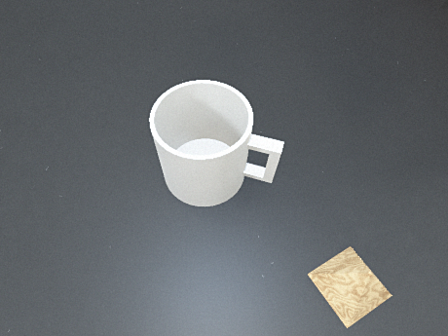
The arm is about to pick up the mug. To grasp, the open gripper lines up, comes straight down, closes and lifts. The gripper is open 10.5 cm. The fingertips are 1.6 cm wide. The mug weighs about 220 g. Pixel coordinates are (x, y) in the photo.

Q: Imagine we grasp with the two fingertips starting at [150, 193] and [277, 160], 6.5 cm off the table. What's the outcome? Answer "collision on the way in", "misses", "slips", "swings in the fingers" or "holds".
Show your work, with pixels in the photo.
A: Way in: a finger hits the mug at [278, 149].
Answer: collision on the way in
